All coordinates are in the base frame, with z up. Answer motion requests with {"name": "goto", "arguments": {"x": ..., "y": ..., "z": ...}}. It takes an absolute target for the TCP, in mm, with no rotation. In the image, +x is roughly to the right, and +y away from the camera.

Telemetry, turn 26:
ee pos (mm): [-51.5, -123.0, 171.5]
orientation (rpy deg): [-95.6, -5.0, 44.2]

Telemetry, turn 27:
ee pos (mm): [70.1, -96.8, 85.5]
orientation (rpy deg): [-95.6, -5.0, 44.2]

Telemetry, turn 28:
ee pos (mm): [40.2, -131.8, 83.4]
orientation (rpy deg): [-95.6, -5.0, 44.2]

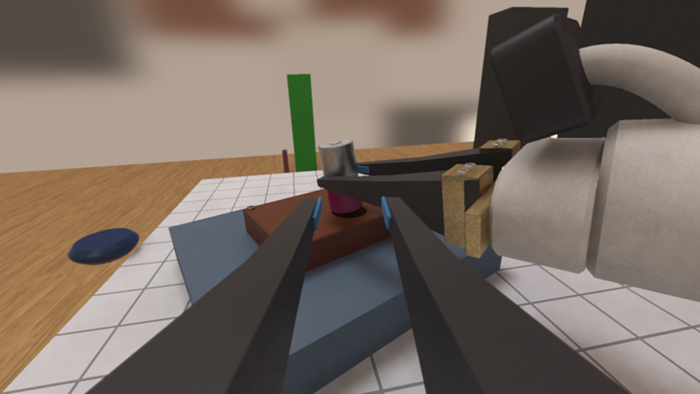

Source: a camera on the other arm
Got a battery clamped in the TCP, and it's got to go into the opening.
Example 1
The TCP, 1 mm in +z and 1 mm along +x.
{"name": "goto", "arguments": {"x": 41.2, "y": -131.8, "z": 84.4}}

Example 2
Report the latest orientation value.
[-95.6, -5.0, 44.2]
